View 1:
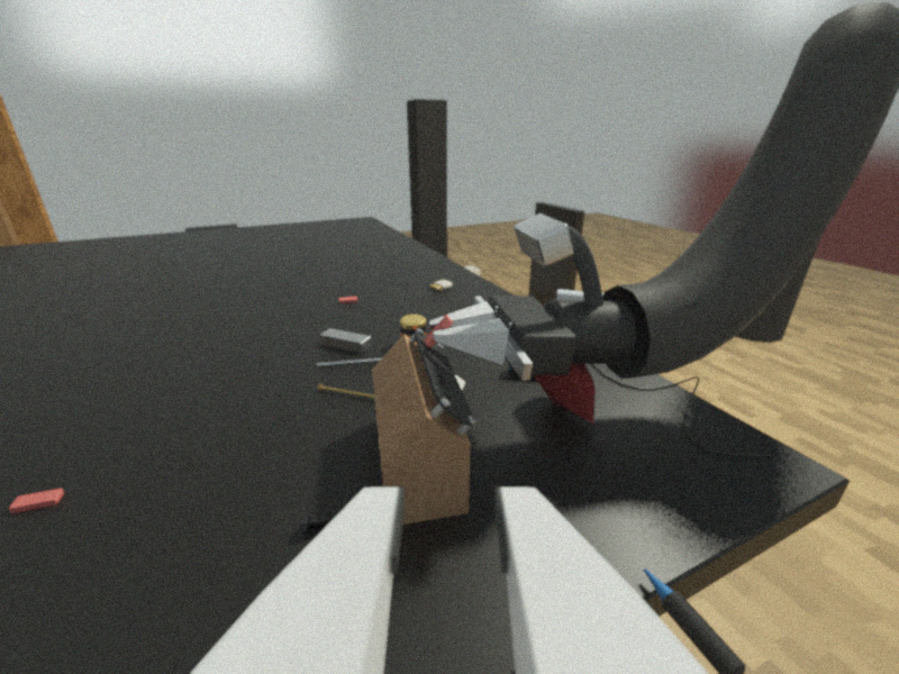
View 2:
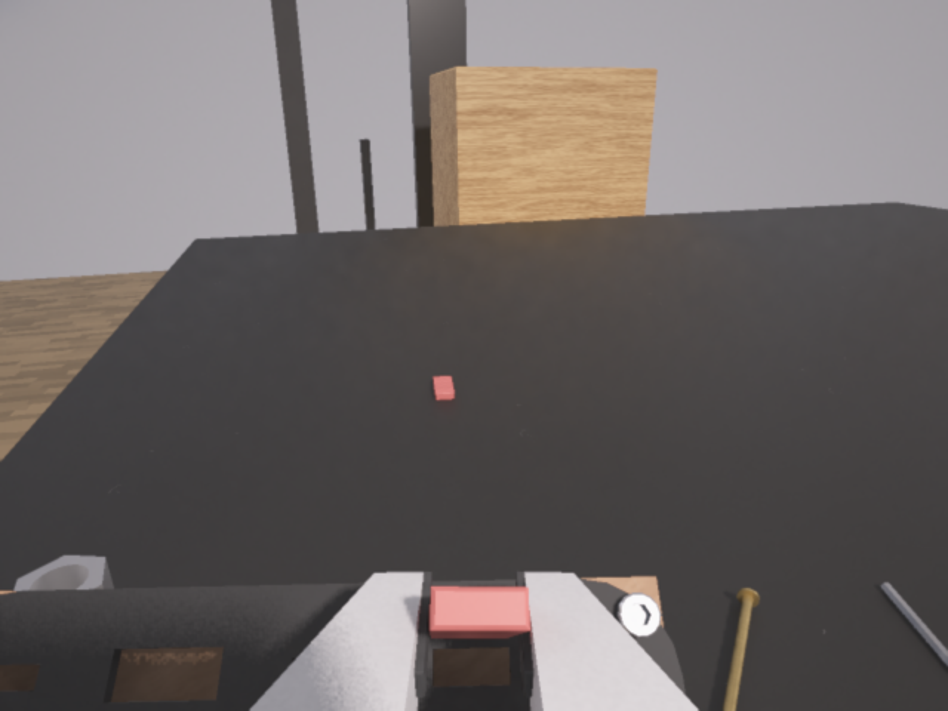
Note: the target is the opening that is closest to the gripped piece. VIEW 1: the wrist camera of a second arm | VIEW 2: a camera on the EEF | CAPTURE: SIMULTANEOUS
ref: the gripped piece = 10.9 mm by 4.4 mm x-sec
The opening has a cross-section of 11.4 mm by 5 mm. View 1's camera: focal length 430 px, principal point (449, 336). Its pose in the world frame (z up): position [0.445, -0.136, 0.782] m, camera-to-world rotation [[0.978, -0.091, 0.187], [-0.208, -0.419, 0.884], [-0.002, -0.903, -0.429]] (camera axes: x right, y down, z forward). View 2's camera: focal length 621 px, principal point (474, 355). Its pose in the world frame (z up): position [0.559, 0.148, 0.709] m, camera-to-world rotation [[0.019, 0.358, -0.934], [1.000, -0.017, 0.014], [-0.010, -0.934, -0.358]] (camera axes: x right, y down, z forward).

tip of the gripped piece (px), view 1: (427, 344)
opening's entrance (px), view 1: (430, 350)
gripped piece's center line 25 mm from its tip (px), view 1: (449, 319)
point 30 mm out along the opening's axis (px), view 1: (457, 321)
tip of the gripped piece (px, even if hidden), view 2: (468, 621)
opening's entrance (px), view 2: (471, 666)
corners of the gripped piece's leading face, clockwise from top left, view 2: (435, 609), (501, 609), (502, 634), (434, 634)
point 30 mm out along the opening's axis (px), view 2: (471, 669)
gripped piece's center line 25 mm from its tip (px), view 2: (479, 608)
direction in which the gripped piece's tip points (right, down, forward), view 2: [-0.06, 0.44, 0.90]
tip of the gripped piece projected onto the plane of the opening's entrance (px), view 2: (468, 622)
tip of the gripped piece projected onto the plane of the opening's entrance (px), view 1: (425, 346)
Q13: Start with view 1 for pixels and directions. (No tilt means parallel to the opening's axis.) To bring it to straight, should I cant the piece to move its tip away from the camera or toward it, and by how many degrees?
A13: Tip away from the camera, 3°
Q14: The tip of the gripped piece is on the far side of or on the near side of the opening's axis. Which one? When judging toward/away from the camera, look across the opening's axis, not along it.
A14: near side
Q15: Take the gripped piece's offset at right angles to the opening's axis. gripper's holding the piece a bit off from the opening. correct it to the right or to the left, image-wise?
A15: to the right
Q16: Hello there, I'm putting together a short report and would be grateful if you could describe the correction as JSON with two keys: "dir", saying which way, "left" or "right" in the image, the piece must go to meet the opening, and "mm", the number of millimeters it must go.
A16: {"dir": "right", "mm": 5.3}
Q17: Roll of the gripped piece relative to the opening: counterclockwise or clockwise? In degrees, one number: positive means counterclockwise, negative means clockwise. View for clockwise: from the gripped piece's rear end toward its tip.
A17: -1
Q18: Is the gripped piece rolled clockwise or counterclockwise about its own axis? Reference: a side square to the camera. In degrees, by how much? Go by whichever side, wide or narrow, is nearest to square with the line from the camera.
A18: Hard to tell from this view: somewhere between 1° clockwise and 35° counterclockwise. I'd look again from closer, or from another side.
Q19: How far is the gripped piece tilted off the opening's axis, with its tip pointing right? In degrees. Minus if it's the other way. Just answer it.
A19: 1
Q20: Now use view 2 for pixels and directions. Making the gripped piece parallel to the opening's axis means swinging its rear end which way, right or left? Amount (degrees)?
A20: left, 3°
